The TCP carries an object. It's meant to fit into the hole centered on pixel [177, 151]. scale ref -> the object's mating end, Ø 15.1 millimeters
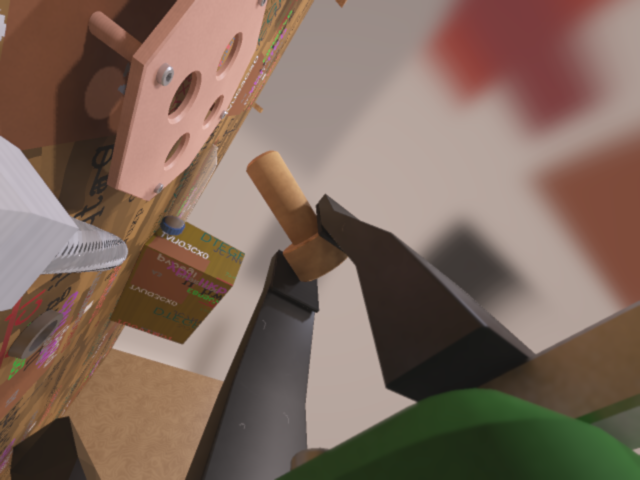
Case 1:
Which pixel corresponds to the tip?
(260, 159)
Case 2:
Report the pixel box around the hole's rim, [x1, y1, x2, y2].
[165, 134, 188, 168]
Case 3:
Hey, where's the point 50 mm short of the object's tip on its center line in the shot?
(324, 261)
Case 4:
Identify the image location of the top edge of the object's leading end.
(273, 151)
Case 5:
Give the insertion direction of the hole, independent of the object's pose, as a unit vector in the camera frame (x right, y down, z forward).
[-0.78, -0.50, -0.39]
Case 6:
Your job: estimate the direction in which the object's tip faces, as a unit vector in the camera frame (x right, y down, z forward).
[-0.52, -0.84, -0.17]
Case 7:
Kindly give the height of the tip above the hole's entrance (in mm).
29.7 mm
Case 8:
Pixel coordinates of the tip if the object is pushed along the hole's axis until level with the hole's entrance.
(187, 105)
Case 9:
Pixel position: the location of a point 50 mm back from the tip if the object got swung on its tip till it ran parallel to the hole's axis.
(350, 225)
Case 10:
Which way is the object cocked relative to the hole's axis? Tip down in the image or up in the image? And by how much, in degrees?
up, 24.1°
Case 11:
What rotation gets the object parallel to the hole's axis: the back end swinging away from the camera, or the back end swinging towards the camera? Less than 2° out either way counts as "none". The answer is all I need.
away
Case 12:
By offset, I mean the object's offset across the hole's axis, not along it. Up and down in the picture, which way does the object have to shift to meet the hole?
Down
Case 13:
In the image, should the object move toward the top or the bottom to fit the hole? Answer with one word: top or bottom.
bottom
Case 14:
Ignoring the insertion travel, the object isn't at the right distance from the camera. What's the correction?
Move it farther from the camera.
